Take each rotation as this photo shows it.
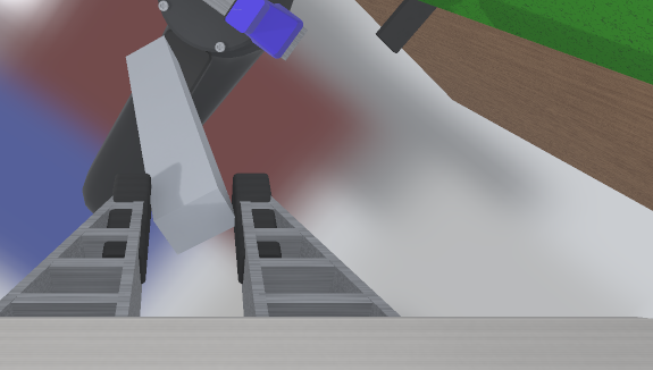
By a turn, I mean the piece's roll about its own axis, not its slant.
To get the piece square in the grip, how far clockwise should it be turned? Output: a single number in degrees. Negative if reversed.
27
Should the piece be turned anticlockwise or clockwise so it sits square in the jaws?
clockwise
